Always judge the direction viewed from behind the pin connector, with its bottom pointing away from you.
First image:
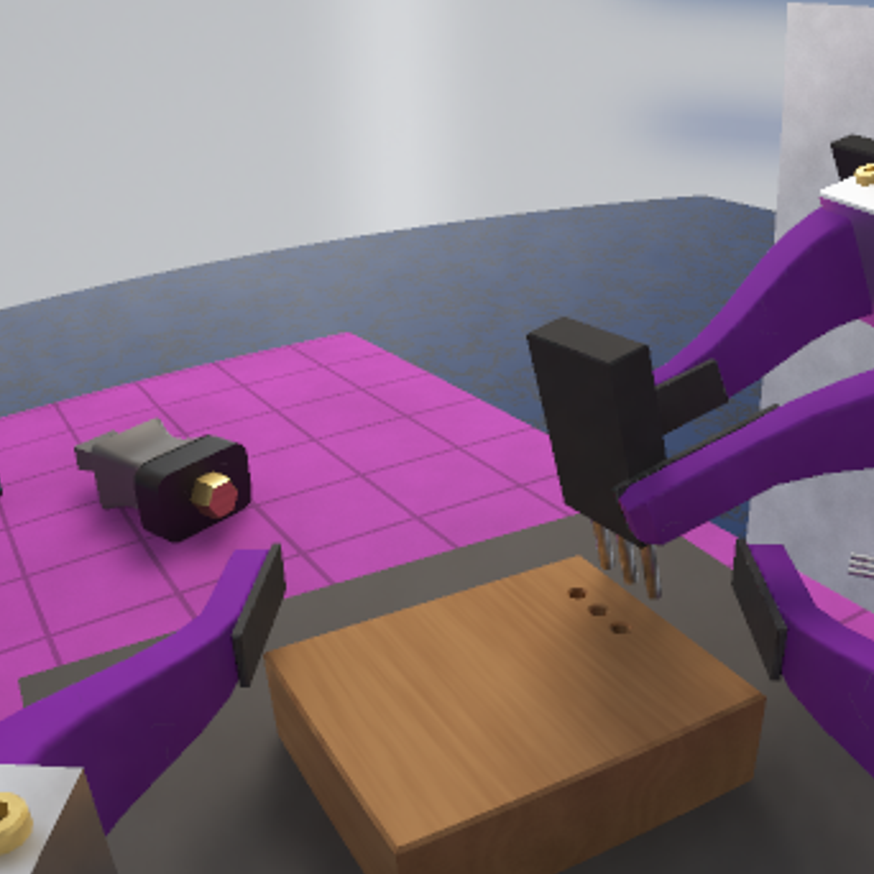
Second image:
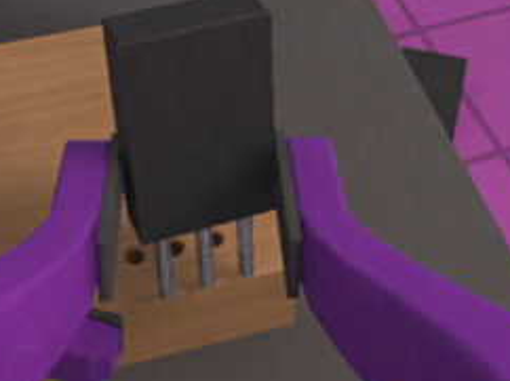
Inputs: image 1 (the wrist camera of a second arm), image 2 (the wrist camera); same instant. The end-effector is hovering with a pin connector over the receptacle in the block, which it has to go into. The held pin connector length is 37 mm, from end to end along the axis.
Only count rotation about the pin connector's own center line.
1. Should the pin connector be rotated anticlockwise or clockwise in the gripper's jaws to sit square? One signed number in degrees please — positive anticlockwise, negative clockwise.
-18
